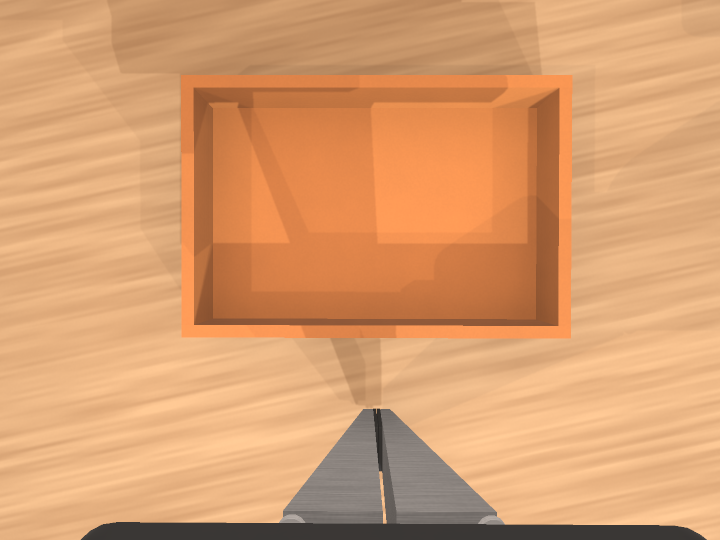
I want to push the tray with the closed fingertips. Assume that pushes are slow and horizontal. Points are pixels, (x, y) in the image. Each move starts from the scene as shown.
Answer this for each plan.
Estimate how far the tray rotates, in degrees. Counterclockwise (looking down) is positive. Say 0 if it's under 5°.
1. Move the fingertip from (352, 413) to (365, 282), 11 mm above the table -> 0
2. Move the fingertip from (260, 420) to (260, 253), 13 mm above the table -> -20
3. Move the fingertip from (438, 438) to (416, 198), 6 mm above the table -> 17
